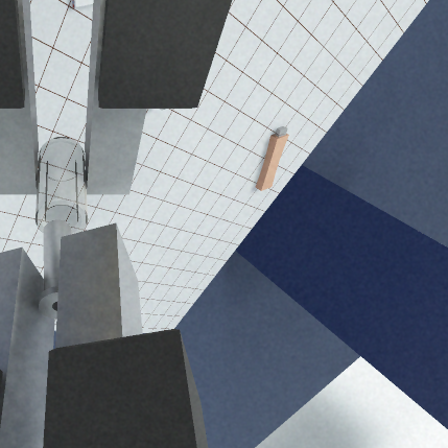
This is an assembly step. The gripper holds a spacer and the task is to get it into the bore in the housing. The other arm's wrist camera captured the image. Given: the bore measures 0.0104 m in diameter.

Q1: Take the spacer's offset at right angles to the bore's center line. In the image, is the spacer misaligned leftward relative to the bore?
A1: Yes

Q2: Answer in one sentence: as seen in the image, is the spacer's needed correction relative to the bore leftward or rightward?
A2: Its needed correction is rightward.

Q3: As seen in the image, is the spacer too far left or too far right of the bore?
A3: Too far left

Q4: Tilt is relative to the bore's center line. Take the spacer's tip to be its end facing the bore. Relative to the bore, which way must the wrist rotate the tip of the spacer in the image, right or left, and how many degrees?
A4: Right, 2 degrees

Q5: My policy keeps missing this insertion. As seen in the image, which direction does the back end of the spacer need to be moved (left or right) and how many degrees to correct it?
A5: Left, 2 degrees
